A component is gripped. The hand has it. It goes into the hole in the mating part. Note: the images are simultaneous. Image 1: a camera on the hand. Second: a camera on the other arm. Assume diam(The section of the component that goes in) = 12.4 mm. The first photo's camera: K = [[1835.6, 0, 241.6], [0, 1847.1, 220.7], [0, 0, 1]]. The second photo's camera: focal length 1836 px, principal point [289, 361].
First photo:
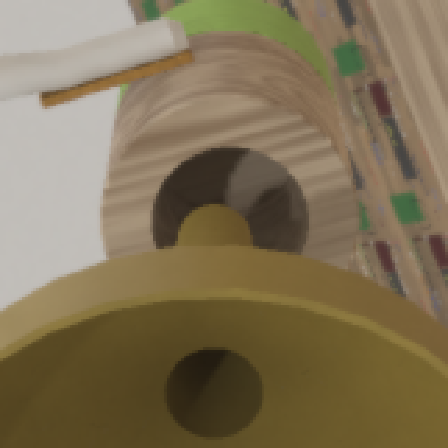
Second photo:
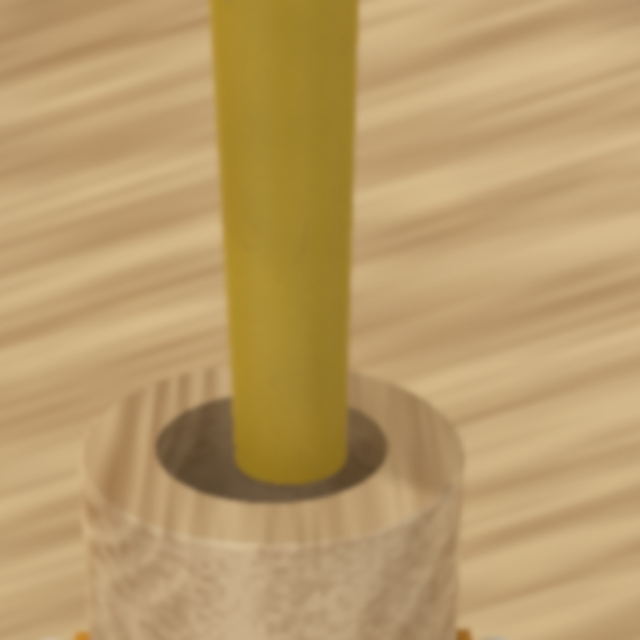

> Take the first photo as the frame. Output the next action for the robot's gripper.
It's lined up and straight, so slide it straight in.
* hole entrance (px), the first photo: [230, 222]
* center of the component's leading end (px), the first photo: [214, 239]
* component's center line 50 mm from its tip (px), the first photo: [214, 397]
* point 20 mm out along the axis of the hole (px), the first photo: [231, 278]
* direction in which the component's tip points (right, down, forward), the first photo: [-0.01, -0.33, 0.94]
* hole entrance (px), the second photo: [271, 445]
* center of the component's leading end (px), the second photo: [290, 456]
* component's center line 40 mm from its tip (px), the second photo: [284, 20]
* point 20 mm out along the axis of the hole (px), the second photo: [270, 241]
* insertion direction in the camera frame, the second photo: [0.00, 0.90, 0.44]
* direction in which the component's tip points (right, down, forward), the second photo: [0.01, 0.90, 0.44]
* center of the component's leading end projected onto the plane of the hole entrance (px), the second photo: [290, 458]
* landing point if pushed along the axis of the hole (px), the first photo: [214, 239]
